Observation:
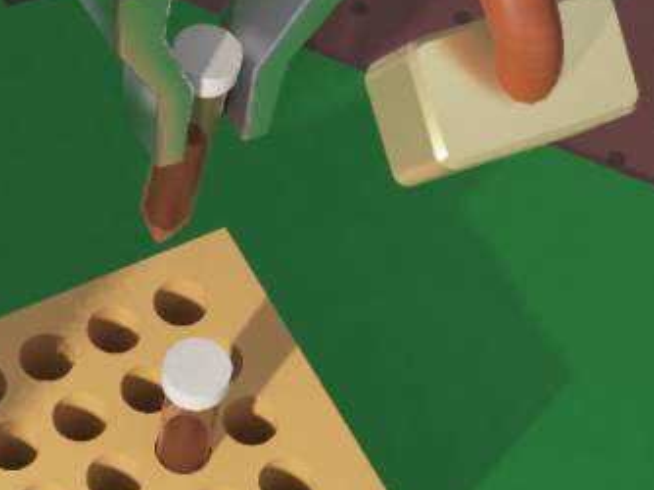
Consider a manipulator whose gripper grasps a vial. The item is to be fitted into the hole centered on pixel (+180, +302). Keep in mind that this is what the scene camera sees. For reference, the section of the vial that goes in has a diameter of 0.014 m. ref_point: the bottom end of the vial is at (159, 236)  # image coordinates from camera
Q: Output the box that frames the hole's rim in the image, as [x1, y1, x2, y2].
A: [153, 279, 208, 326]

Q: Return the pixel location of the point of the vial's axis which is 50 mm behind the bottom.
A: (190, 118)

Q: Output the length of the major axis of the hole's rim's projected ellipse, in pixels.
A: 55 px

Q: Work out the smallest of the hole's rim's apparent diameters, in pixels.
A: 47 px

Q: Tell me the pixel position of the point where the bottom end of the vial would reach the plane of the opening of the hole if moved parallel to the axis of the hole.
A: (156, 255)

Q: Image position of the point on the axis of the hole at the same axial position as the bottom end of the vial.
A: (183, 284)

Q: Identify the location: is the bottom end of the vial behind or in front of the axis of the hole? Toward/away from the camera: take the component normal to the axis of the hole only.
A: Behind

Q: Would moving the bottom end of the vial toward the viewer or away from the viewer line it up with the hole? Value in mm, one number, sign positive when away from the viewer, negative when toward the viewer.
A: -14

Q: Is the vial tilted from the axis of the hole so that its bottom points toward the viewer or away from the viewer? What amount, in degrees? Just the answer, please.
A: Toward, 2°

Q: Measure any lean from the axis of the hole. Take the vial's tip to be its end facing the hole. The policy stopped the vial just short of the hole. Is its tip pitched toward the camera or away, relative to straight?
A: Its tip is pitched toward the camera.

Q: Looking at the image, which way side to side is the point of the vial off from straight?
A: Left

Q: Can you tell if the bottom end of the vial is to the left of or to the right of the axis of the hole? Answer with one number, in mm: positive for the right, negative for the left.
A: -8

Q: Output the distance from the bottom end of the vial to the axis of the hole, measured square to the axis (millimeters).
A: 16 mm
